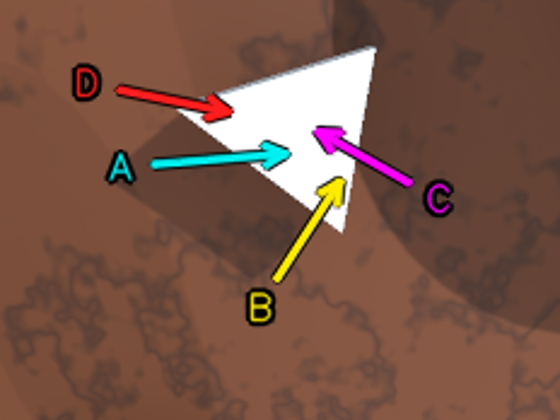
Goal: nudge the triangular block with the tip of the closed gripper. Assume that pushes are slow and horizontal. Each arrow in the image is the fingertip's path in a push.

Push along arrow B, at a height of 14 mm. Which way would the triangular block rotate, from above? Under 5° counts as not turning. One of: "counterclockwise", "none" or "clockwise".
counterclockwise
